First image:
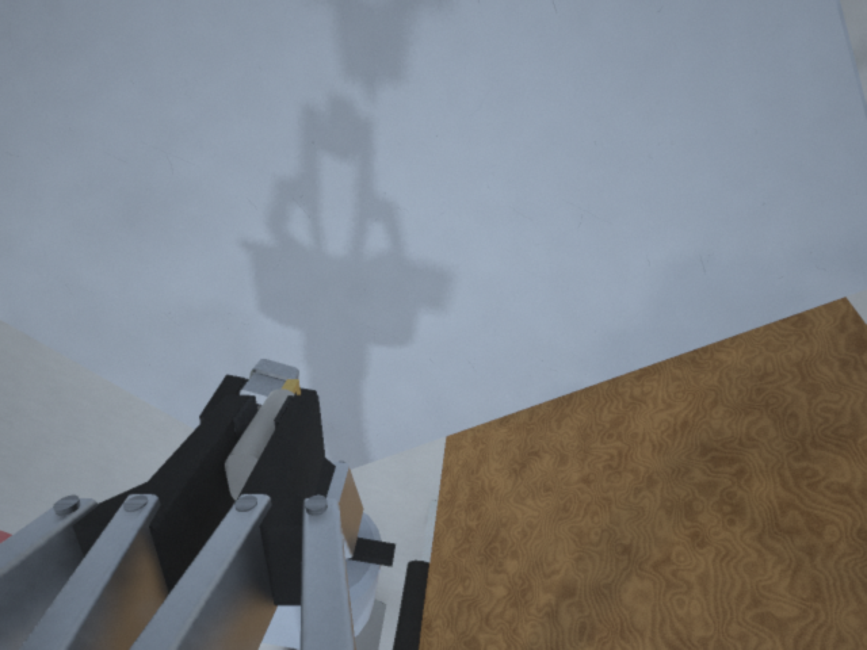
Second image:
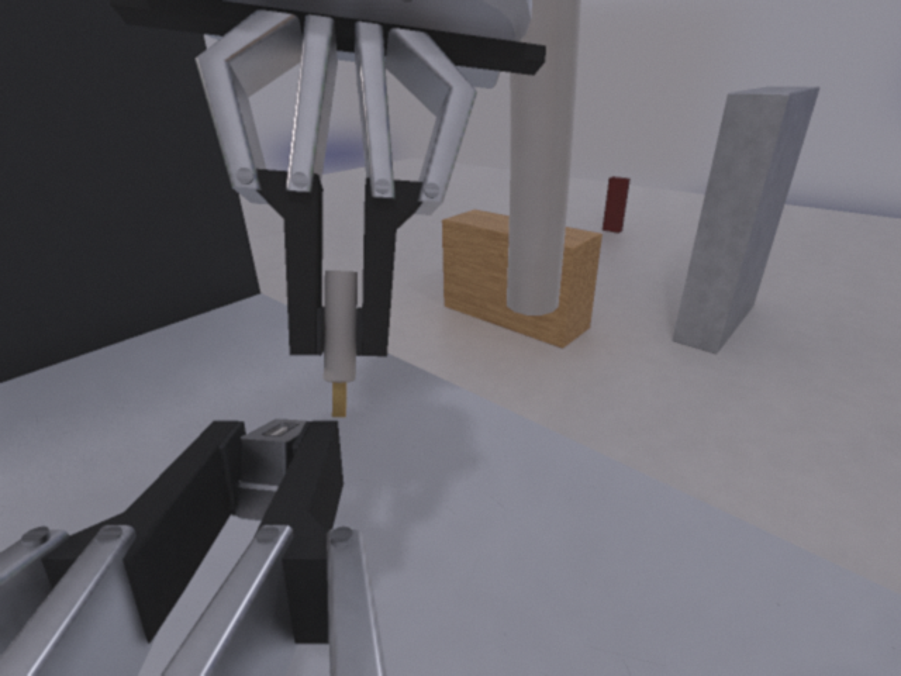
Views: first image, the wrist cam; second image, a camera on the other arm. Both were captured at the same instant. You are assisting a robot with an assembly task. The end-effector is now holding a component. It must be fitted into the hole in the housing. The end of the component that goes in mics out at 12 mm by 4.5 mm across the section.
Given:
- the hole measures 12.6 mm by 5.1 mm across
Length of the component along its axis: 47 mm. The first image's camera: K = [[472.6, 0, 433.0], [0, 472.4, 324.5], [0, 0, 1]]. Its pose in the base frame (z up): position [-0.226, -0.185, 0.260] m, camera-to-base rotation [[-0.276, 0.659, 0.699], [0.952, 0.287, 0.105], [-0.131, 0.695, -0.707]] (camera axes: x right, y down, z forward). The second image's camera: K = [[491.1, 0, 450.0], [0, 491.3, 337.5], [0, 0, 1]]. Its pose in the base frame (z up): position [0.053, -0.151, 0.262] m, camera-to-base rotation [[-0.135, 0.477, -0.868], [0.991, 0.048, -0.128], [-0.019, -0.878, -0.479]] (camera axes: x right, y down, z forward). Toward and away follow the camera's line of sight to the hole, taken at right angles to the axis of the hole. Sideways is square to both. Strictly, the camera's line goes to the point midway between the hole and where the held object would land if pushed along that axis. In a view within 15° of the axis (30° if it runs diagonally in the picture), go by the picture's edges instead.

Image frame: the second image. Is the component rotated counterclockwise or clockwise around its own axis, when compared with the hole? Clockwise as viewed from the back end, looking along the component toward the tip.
Counterclockwise

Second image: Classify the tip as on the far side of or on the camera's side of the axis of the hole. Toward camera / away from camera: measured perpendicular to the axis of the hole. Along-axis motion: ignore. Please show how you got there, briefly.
The second image: tip at (339, 413), hole at (280, 429)
The first image: tip at (294, 393), hole at (255, 418)
Let g be the gap along the axis, d the offset away from the second image's camera, and s the offset to the right in the second image
s ≈ 18.1 mm
In the second image it looks 4.2 mm out along the axis: 0.96 g + 0.28 d - 0.02 s = 4.2
In the first image it looks -14.2 mm out along the axis: 0.63 g - 0.59 d - 0.5 s = -14.2
Solving: g = 1.7 mm, d = 10.5 mm
So: Far side
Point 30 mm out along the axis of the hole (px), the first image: (221, 470)
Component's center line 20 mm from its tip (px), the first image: (277, 424)
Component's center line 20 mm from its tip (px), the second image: (340, 354)
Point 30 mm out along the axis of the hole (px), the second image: (280, 332)
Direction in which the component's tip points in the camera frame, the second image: [-0.04, 1.00, 0.09]
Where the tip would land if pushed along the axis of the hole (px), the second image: (339, 418)
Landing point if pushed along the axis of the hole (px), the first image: (296, 391)
